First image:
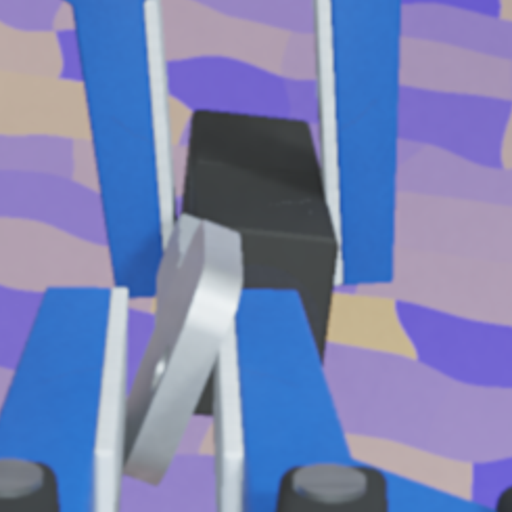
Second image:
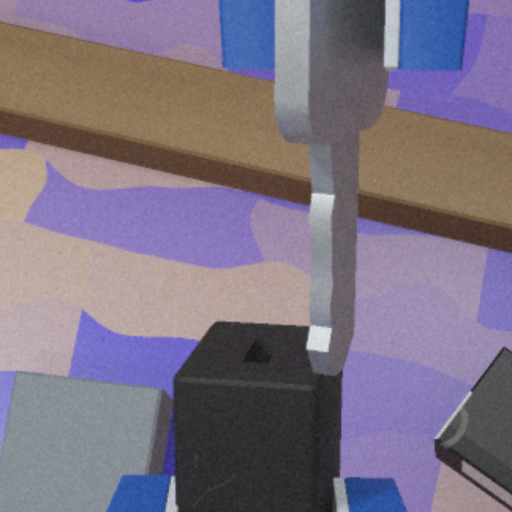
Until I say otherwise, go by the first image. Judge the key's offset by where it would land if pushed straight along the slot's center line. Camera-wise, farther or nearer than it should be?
Nearer
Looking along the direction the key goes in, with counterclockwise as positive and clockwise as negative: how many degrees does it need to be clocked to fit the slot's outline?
15°
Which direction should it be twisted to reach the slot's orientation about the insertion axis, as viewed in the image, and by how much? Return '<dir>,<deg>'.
counterclockwise,15
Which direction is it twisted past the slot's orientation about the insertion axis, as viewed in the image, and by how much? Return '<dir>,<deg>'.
clockwise,15
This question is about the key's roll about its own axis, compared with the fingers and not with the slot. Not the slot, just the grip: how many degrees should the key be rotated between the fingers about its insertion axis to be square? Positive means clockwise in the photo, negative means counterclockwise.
-20°
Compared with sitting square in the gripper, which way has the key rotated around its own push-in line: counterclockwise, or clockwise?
It has rotated clockwise, by 20 degrees.
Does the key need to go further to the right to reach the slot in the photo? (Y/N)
Y
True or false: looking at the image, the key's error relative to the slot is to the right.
False
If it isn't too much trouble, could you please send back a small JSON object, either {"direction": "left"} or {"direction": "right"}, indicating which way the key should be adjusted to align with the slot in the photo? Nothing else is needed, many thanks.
{"direction": "right"}
